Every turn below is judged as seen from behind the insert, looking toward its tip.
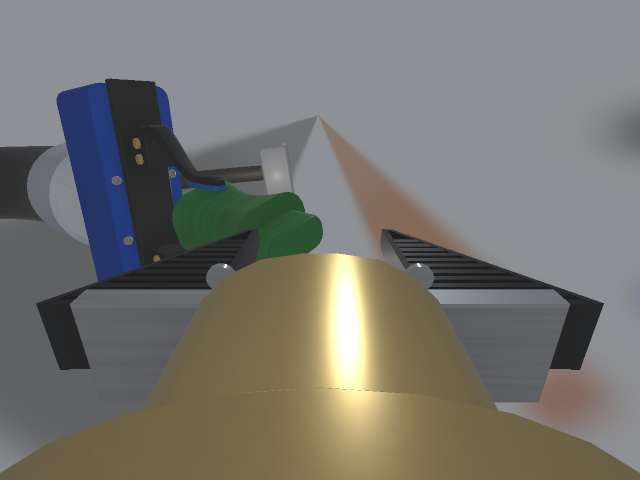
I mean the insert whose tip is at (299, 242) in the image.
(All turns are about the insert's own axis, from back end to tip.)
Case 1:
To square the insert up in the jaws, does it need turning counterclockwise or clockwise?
Counterclockwise
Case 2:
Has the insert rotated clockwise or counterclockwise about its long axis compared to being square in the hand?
Clockwise
